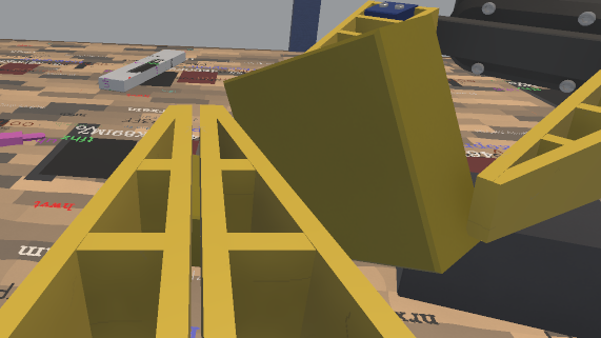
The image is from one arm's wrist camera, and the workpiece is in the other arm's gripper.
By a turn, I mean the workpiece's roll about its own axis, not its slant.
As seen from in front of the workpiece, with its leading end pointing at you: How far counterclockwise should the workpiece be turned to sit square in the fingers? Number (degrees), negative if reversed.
-24
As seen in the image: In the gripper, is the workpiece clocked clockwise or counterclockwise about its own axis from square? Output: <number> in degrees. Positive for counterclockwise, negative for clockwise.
24
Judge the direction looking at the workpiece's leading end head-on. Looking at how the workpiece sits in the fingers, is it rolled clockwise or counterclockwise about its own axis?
Counterclockwise
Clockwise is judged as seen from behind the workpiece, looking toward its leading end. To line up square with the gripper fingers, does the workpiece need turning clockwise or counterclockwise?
Counterclockwise
